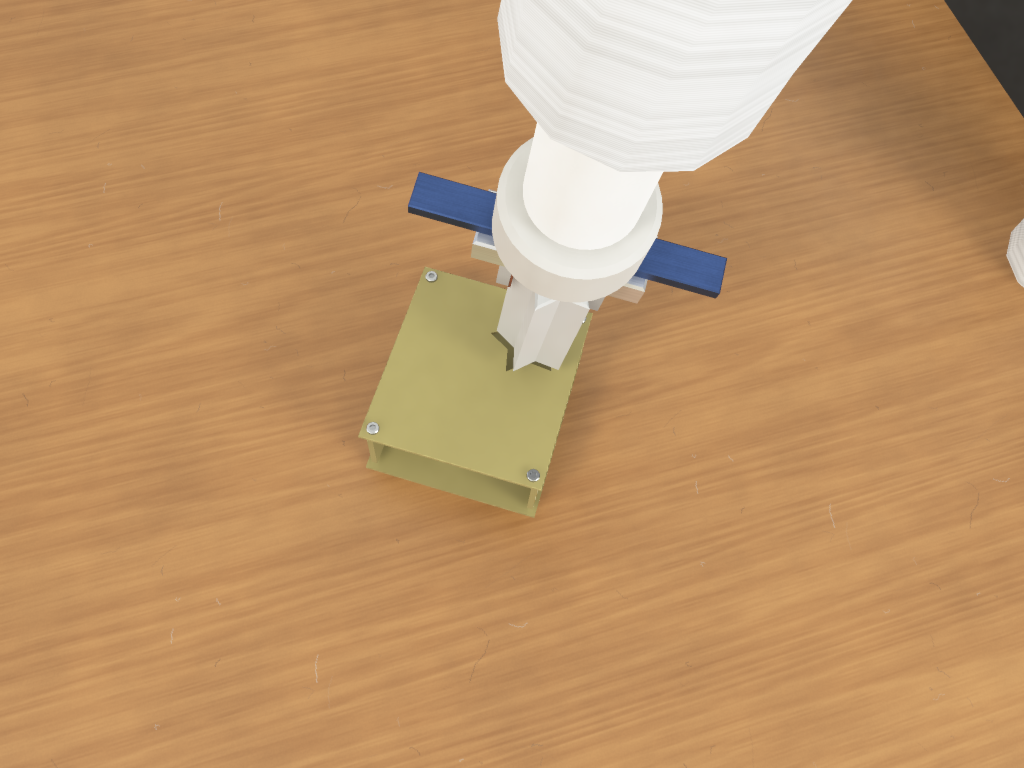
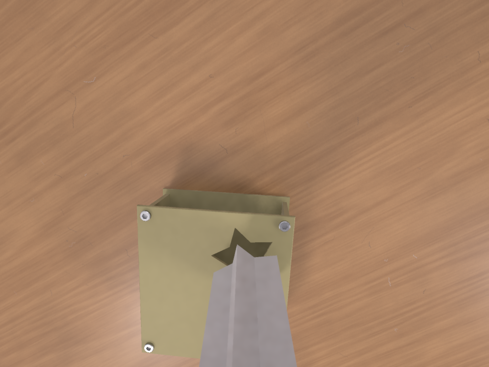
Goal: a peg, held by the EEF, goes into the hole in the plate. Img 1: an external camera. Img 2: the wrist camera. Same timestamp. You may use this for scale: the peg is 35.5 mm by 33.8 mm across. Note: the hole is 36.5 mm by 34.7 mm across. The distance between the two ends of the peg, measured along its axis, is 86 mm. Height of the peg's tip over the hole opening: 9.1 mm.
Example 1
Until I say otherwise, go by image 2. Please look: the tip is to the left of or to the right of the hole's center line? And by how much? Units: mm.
3.5 mm right
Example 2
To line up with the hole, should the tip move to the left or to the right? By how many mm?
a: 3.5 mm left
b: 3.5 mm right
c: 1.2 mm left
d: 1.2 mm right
a
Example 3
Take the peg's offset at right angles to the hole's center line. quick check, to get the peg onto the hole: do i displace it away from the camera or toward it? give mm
toward the camera, 2.6 mm
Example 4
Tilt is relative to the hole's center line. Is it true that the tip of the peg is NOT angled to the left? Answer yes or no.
no
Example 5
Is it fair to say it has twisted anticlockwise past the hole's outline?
Yes
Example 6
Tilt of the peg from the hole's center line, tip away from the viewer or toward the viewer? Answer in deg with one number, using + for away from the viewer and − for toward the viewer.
-8
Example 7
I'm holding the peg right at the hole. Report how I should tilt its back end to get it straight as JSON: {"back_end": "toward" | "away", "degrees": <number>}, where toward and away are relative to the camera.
{"back_end": "toward", "degrees": 8}
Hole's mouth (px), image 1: (527, 343)
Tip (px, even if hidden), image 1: (533, 341)
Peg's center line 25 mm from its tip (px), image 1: (540, 324)
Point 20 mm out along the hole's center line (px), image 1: (530, 323)
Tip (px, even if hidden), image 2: (248, 271)
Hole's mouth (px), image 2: (243, 258)
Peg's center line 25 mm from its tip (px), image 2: (248, 305)
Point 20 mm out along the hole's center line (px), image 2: (240, 276)
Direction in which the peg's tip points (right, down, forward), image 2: [0.00, -0.36, 0.93]
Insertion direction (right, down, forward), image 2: [0.08, -0.21, 0.97]
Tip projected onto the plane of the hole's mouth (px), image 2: (249, 263)
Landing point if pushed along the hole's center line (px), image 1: (532, 350)
